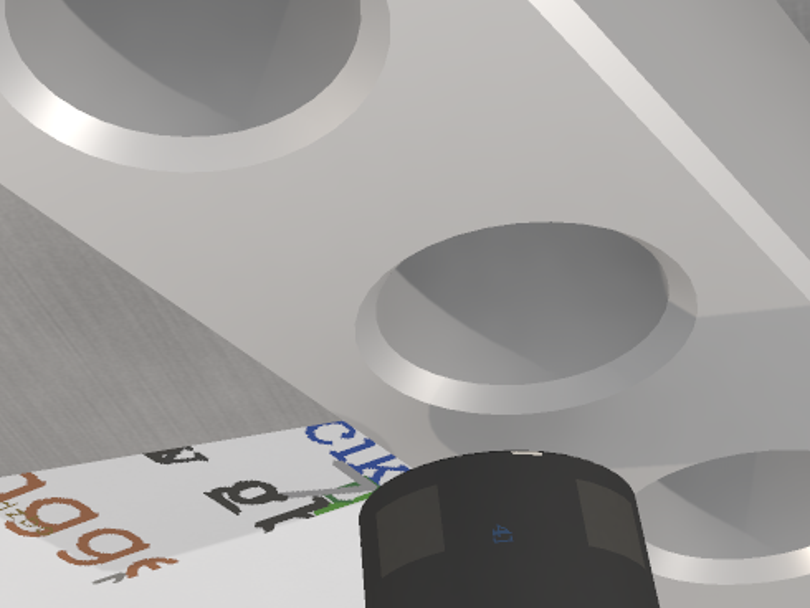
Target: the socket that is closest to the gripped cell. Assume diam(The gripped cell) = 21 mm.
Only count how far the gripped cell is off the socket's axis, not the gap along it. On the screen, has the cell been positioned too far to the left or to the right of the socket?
It has been positioned too far to the left.
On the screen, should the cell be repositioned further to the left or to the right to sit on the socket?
It should be repositioned further to the right.
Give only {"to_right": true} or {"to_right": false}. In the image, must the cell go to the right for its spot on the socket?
{"to_right": true}
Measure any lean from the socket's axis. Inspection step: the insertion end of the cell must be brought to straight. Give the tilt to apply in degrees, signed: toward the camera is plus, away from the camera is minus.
-3°
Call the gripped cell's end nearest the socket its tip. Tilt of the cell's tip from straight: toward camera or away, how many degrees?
Toward, 3°
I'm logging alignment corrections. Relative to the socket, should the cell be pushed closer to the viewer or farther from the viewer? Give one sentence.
It should be pushed closer to the viewer.
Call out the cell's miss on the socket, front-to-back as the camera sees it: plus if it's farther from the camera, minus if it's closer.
+12.1 mm
